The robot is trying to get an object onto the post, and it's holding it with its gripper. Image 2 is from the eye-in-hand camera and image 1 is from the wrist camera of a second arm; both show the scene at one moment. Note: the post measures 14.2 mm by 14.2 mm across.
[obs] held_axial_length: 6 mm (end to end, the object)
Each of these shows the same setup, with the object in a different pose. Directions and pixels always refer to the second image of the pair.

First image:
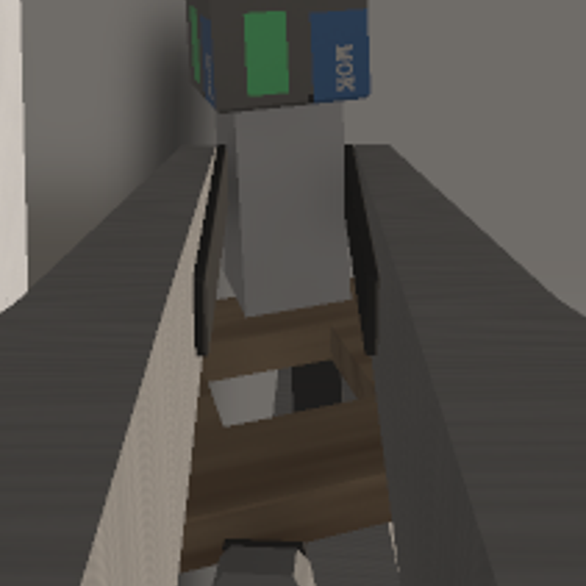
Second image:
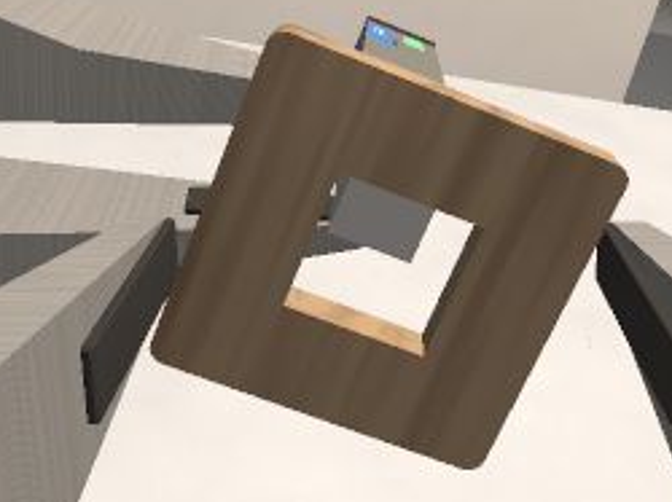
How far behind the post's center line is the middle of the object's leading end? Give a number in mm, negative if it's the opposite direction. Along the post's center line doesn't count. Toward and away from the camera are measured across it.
0.9
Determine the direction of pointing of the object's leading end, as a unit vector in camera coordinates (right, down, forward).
[-0.01, -0.25, 0.97]

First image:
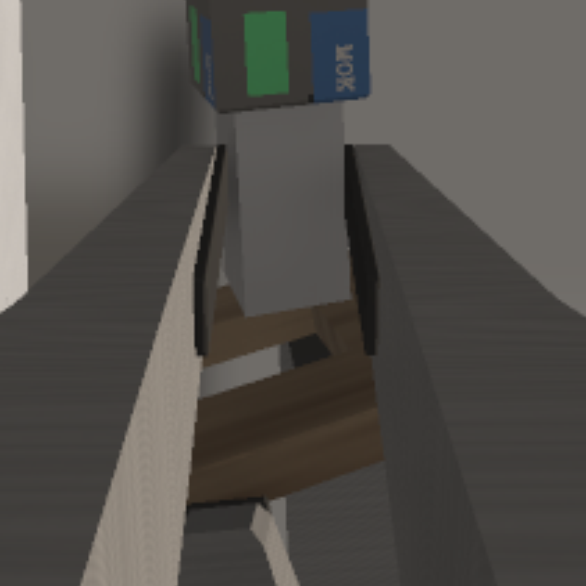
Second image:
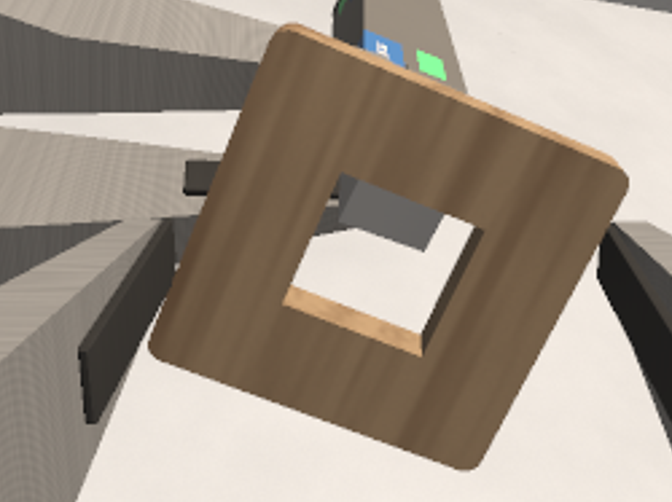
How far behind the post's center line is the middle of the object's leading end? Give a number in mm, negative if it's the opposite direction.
3.6
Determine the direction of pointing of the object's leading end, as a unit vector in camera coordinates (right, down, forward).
[-0.01, -0.25, 0.97]

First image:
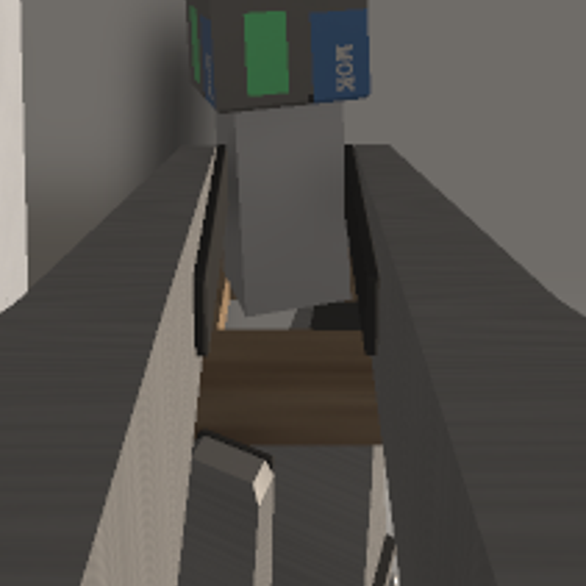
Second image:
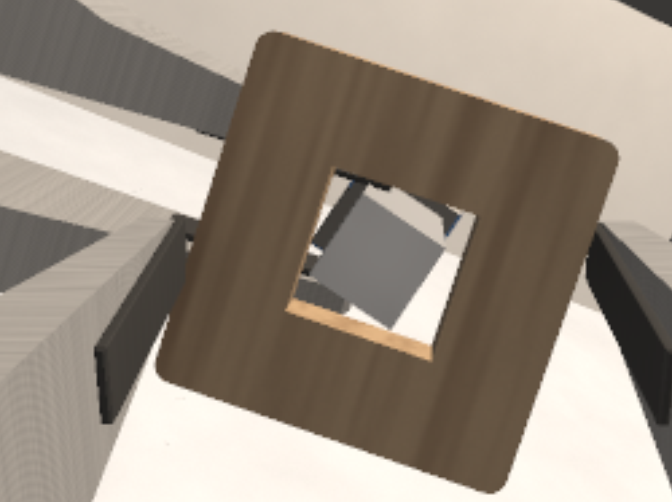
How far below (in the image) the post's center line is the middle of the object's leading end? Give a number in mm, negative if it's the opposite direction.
-1.5
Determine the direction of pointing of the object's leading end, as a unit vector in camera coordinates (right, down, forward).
[0.05, -0.05, 1.00]

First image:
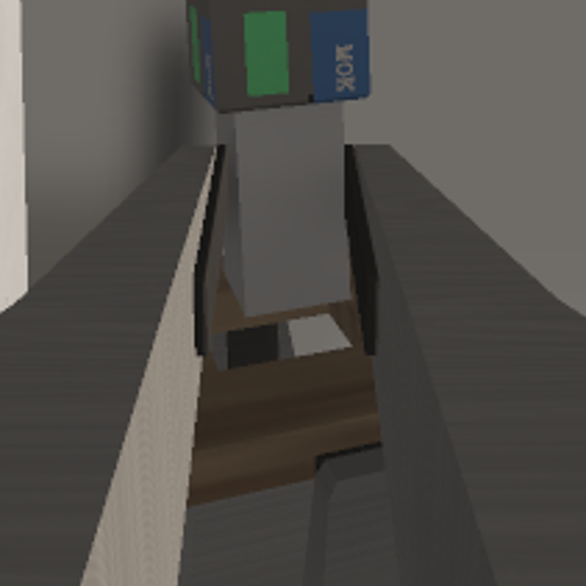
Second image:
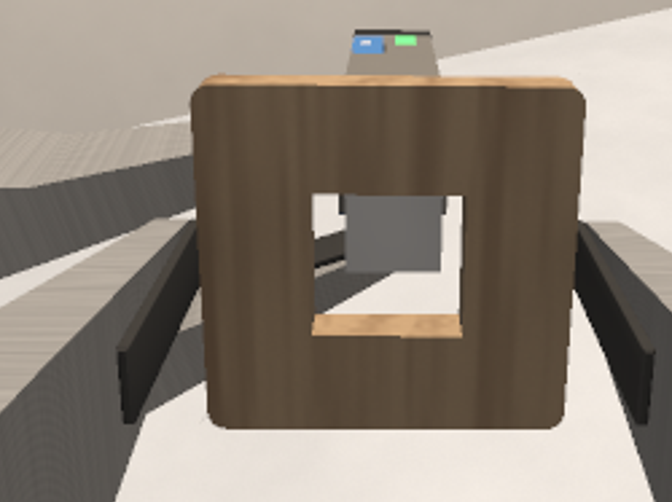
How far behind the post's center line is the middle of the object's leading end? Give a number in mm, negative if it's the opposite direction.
1.3
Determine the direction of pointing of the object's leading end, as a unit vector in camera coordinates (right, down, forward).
[-0.01, -0.25, 0.97]
